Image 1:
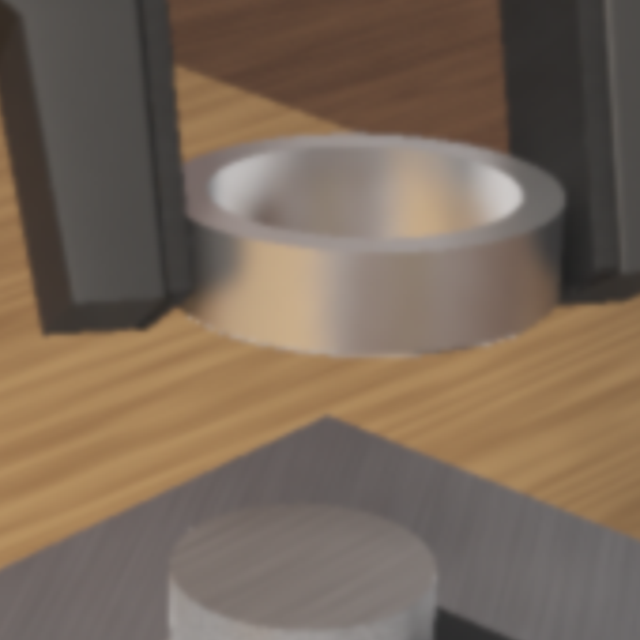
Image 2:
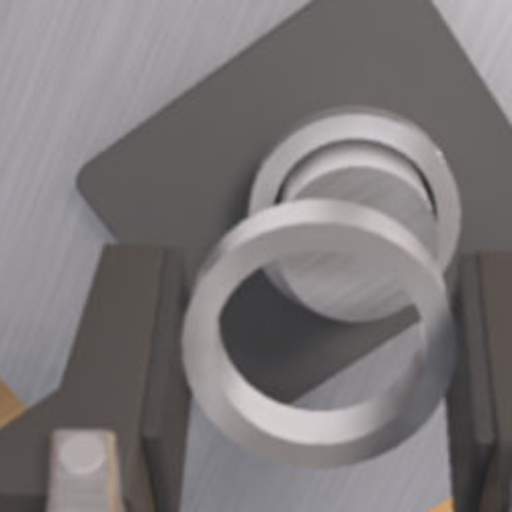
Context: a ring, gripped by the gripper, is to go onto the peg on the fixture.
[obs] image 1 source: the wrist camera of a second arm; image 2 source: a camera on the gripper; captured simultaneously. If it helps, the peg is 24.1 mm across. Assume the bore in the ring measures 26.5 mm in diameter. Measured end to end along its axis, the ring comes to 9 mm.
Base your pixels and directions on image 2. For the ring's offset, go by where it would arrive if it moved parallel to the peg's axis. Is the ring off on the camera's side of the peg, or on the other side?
the other side
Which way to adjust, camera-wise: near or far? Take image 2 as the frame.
Near.
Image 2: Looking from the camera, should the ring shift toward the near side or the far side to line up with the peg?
Near side
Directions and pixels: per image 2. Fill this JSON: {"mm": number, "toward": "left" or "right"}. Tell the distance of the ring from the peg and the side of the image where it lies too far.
{"mm": 6, "toward": "left"}
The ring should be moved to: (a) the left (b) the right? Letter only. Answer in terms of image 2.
b
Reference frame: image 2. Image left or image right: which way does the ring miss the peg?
Image left
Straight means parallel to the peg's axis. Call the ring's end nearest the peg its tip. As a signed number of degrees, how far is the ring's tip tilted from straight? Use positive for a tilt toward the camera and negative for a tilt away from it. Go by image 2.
+4°
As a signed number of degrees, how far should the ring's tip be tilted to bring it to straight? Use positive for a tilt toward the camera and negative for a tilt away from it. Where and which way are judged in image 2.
-4°
